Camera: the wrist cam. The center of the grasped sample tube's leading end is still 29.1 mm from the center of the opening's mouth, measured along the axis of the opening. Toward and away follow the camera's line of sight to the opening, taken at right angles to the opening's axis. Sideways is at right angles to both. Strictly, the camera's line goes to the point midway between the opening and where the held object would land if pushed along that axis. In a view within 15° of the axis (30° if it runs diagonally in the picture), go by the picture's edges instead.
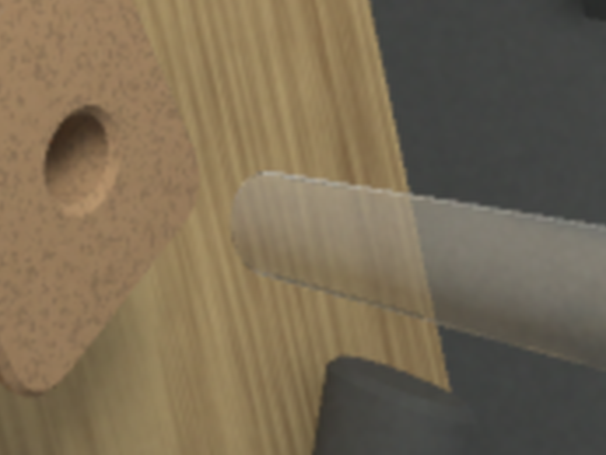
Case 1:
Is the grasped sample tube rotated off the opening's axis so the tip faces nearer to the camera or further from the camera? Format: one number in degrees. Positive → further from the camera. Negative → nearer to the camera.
9

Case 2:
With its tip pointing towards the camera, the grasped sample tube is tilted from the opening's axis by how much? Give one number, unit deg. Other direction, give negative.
-9

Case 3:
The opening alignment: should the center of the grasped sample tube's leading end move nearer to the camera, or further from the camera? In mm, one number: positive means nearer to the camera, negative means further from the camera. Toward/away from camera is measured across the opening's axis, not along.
0.3

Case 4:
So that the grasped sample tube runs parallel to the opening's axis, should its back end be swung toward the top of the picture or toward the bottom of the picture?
down

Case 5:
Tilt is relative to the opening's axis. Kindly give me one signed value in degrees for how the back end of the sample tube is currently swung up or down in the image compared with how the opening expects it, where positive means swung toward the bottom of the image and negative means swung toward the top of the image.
-5°

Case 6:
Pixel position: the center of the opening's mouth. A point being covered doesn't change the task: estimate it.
(83, 160)

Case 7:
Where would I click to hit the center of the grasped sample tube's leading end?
(260, 221)

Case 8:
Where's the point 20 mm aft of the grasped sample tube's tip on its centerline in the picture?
(411, 254)

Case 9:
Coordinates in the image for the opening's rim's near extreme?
(54, 149)

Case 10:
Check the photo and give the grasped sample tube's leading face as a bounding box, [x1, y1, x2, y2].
[229, 175, 289, 267]

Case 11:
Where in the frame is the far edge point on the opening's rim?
(111, 170)

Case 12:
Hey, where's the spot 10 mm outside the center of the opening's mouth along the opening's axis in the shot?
(136, 179)

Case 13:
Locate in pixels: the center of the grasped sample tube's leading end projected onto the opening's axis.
(258, 224)

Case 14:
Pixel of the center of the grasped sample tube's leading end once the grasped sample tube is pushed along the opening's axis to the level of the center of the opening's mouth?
(85, 158)
